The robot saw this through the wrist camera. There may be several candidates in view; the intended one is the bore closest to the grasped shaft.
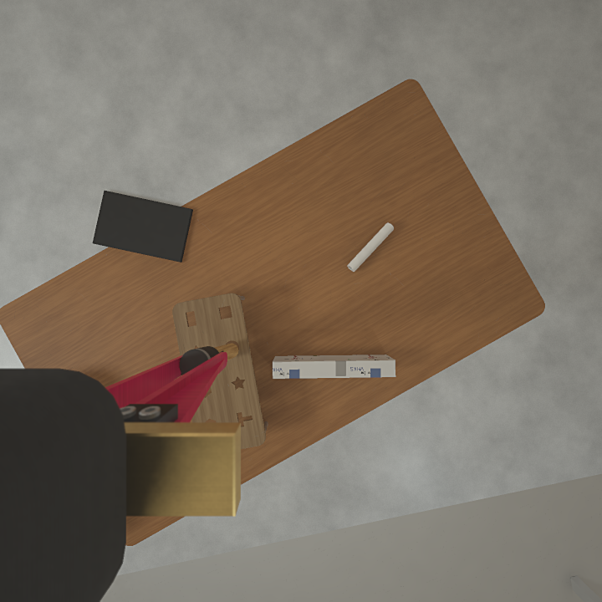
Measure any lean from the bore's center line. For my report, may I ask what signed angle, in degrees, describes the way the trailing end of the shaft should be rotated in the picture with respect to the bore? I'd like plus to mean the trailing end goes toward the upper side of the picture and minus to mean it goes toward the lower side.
-6°
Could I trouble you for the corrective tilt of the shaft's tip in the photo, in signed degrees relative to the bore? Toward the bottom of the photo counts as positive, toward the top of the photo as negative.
-6°
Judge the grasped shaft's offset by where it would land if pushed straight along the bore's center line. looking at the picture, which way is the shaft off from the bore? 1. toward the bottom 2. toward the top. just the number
1
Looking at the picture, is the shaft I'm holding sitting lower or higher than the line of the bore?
lower
